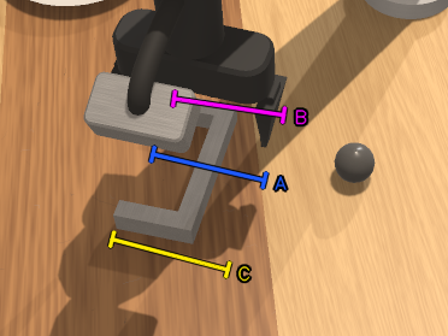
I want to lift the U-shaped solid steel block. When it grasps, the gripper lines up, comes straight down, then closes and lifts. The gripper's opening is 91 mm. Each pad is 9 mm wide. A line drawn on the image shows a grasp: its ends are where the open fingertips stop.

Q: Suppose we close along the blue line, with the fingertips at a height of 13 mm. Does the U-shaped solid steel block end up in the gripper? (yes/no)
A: yes
